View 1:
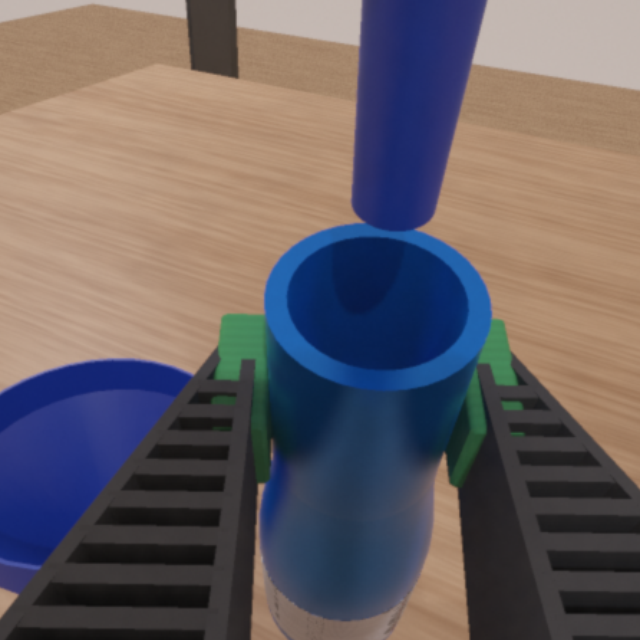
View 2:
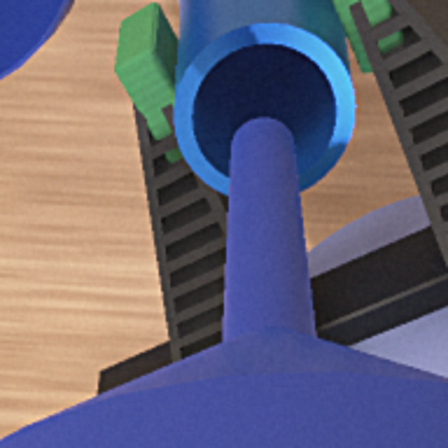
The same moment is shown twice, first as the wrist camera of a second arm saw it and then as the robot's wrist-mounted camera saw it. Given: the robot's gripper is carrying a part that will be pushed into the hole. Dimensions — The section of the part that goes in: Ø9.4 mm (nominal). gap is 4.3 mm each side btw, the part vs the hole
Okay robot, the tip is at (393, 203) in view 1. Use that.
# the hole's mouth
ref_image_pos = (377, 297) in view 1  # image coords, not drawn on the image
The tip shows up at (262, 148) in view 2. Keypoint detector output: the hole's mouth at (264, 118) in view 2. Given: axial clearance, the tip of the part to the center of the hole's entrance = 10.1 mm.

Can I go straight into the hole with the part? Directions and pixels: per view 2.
Yes. It's lined up and straight, so push it straight in.
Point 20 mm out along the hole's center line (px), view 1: (404, 108)
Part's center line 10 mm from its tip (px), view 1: (409, 94)
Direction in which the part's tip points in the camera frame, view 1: [-0.02, 0.58, 0.81]
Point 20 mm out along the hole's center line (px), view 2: (267, 211)
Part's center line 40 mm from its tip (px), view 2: (270, 376)
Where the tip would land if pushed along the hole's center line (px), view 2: (261, 104)
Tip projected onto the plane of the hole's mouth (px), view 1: (381, 285)
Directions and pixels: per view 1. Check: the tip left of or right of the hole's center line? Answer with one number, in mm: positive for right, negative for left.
0
